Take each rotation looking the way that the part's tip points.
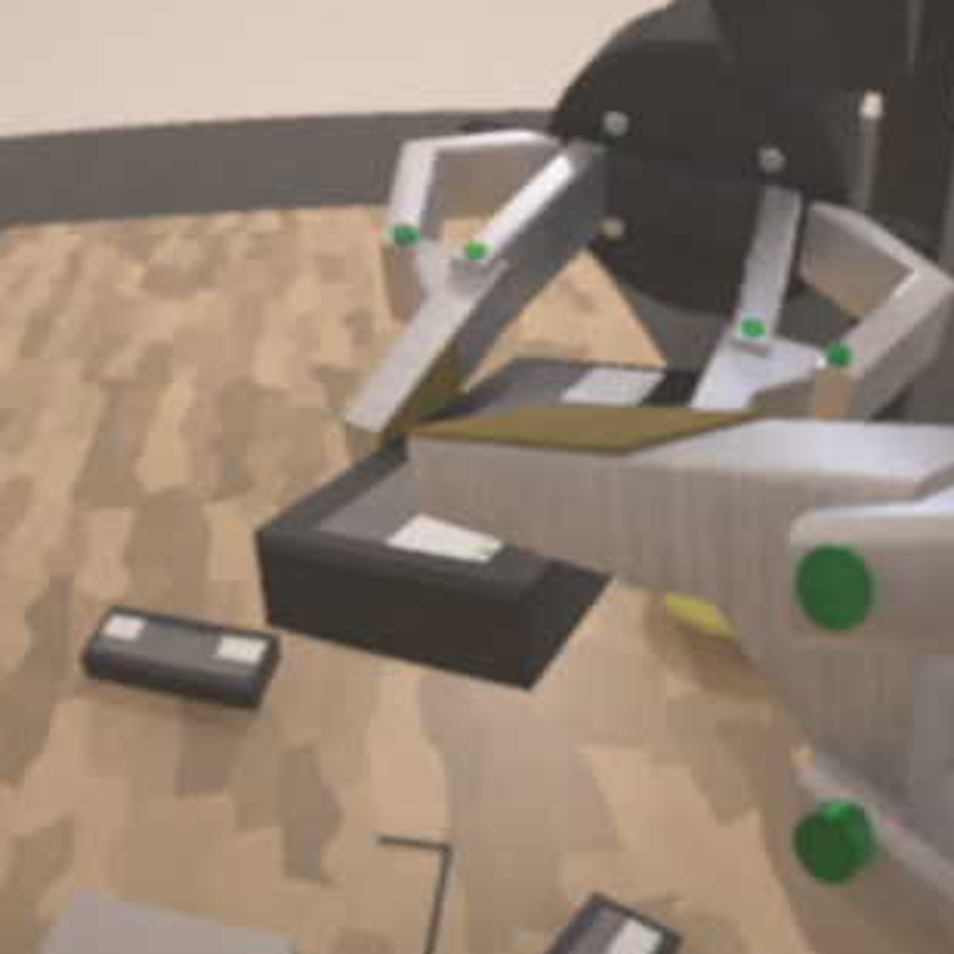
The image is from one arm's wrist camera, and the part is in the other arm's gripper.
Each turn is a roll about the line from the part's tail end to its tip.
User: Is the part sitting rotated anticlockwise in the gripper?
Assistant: No
